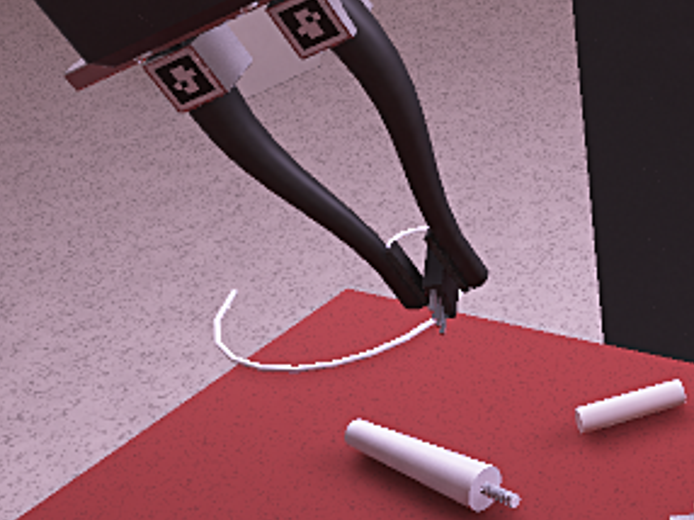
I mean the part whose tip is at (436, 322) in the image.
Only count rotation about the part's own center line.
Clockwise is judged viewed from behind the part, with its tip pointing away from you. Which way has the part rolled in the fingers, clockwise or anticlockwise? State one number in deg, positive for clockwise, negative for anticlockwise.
-22

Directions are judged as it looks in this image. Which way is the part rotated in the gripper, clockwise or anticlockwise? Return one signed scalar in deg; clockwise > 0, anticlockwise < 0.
22
